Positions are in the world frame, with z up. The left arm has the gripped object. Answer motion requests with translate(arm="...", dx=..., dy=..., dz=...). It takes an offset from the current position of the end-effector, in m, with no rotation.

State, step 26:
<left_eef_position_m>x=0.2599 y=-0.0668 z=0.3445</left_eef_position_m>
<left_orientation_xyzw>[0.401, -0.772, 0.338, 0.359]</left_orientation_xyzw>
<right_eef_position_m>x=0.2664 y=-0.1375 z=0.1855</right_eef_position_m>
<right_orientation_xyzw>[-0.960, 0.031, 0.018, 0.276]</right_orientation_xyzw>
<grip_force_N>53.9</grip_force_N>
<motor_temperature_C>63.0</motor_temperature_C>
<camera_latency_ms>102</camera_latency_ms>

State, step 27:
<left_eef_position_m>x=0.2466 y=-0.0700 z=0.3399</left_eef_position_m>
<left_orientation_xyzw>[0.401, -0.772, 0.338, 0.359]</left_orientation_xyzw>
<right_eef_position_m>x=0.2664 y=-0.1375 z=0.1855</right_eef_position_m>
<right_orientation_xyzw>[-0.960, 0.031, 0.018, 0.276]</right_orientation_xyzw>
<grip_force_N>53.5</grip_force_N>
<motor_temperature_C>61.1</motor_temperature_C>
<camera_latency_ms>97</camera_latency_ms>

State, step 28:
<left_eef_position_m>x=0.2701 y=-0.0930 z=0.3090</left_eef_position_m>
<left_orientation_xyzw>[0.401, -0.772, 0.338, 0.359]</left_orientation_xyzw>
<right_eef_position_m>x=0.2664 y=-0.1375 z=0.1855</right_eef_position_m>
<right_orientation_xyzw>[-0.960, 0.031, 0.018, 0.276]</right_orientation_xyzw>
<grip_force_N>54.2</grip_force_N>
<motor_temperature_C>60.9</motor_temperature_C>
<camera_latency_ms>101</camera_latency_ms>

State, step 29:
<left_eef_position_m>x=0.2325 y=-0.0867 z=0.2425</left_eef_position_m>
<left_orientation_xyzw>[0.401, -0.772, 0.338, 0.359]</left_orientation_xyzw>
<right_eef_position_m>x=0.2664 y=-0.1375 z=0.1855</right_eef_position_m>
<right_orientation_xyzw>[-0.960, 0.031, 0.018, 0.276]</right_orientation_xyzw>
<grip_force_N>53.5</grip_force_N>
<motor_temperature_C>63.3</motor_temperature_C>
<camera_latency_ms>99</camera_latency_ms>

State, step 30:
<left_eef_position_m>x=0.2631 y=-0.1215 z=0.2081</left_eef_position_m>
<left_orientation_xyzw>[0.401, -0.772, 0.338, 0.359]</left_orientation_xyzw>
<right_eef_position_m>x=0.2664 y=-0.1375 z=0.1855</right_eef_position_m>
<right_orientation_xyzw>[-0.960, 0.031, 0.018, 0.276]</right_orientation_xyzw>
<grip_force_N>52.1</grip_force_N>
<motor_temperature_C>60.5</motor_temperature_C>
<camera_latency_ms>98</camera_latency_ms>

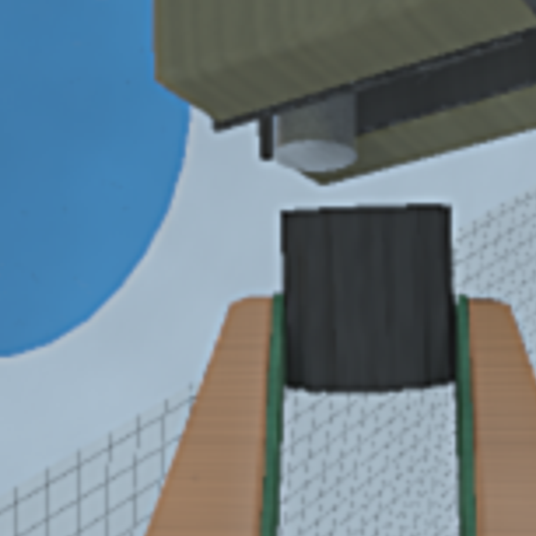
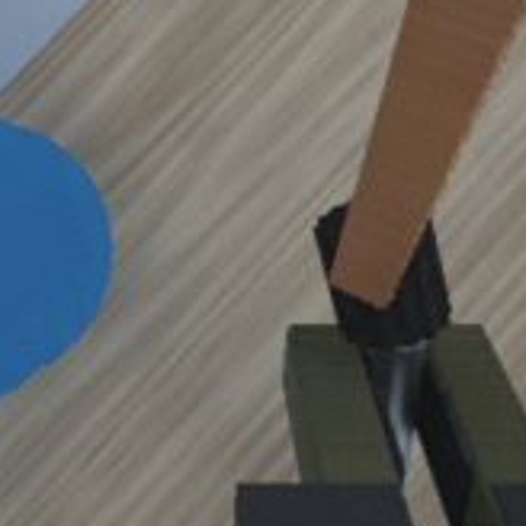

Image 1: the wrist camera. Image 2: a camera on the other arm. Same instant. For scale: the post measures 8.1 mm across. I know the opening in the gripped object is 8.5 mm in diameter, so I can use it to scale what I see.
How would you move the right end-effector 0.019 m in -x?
translate(arm="right", dx=-0.0190, dy=0.0000, dz=0.0000)
